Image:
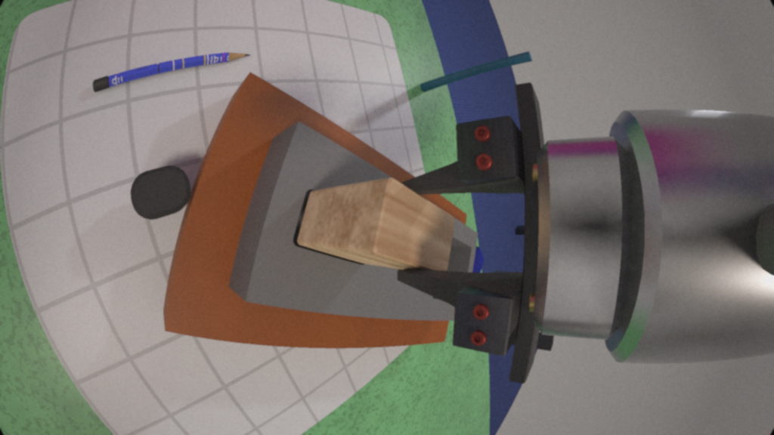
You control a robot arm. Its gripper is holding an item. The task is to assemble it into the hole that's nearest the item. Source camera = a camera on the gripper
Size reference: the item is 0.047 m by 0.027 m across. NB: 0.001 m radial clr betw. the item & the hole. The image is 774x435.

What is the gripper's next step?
It's lined up and straight, so push it straight in.

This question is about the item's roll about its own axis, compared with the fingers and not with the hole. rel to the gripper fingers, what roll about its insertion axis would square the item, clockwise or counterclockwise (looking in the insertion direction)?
counterclockwise

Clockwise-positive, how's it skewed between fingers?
+17°

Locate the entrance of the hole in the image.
[338, 230]

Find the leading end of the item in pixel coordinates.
[340, 230]

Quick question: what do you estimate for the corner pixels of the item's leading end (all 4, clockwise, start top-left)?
[311, 191], [375, 220], [366, 262], [297, 242]

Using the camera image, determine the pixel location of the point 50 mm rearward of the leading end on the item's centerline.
[418, 232]

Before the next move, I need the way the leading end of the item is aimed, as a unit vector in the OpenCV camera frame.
[-0.73, 0.02, 0.69]

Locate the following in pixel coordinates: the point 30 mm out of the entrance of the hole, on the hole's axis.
[378, 231]

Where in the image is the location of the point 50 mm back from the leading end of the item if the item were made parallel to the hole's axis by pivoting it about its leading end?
[418, 232]

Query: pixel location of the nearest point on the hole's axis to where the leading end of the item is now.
[340, 230]

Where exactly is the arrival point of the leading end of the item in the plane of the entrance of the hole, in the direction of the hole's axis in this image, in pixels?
[338, 230]
